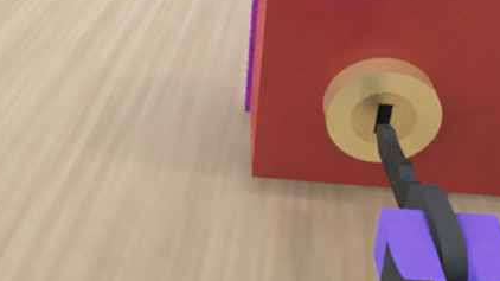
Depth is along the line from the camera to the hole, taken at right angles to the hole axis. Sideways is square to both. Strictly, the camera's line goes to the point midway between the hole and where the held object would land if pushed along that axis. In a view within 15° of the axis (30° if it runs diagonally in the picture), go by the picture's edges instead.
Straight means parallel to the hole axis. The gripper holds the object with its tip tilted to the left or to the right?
The tip is tilted to the left.
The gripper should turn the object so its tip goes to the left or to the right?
So the tip goes to the right.
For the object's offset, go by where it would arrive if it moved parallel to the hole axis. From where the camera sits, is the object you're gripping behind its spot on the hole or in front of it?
In front
